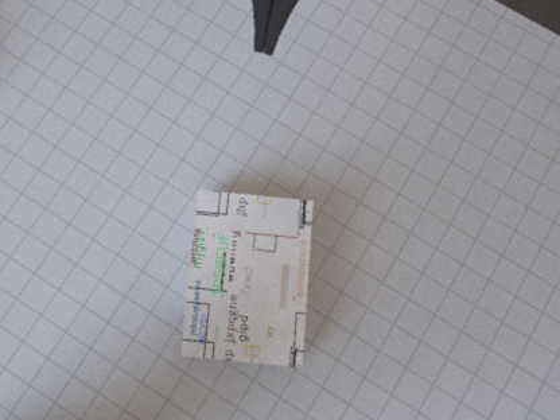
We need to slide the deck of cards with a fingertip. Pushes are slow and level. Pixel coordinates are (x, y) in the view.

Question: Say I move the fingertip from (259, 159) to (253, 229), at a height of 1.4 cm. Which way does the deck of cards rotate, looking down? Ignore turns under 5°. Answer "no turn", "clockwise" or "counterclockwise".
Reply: no turn
